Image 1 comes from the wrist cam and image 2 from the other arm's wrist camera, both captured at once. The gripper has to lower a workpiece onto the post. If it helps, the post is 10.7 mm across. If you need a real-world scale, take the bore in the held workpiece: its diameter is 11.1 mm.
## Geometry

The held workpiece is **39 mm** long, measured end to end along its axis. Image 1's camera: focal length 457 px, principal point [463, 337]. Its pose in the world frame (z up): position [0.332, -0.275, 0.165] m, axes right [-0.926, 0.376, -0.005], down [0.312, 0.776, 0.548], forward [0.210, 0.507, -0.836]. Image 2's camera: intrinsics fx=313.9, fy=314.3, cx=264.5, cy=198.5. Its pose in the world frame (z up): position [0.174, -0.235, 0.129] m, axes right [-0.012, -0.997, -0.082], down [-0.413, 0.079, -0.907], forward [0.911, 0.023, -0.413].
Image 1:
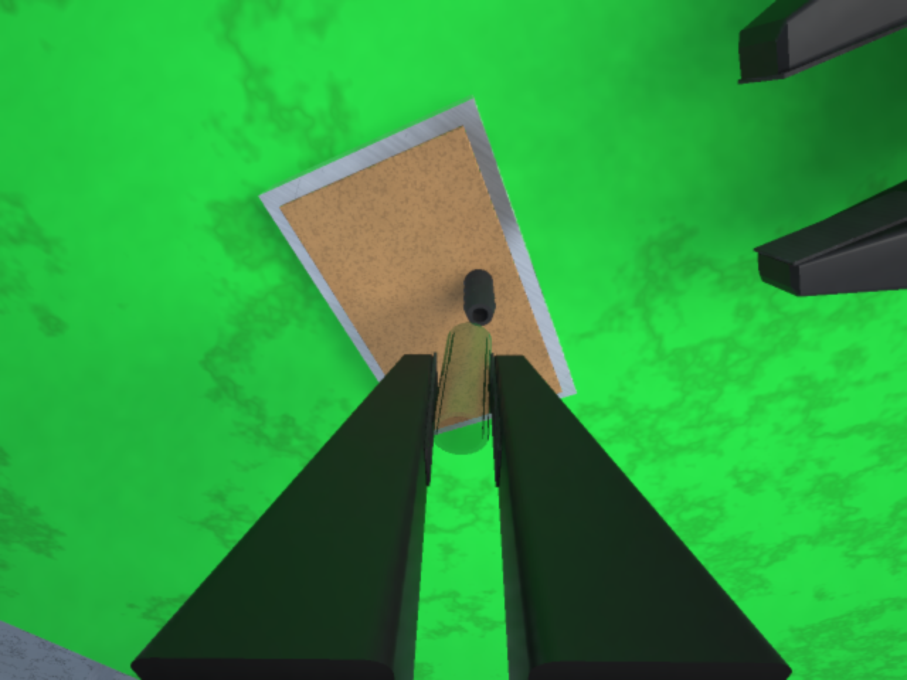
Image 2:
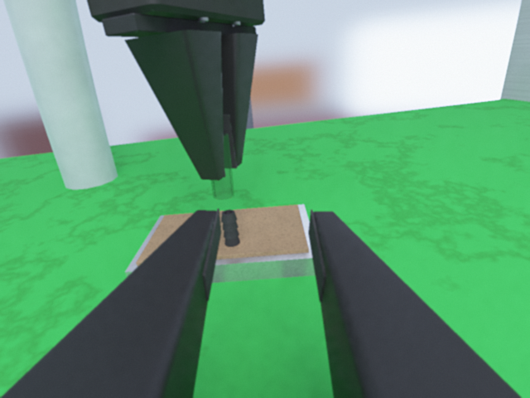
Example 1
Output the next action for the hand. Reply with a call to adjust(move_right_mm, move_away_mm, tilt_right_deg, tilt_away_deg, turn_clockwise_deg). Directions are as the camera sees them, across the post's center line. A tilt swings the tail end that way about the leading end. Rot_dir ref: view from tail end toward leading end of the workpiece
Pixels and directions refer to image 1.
adjust(3.5, -3.3, 4, 0, 0)
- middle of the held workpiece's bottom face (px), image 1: [469, 341]
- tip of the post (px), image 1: [480, 315]
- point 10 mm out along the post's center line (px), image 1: [480, 332]
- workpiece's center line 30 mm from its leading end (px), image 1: [462, 407]
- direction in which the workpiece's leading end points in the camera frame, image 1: [0.07, -0.55, 0.83]
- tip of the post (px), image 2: [228, 212]
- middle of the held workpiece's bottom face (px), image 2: [223, 196]
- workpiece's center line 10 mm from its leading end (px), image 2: [222, 181]
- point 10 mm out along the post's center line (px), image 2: [225, 198]
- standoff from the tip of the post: 9.8 mm
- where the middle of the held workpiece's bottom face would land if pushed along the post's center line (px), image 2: [225, 209]
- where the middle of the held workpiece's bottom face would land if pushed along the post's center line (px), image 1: [469, 324]
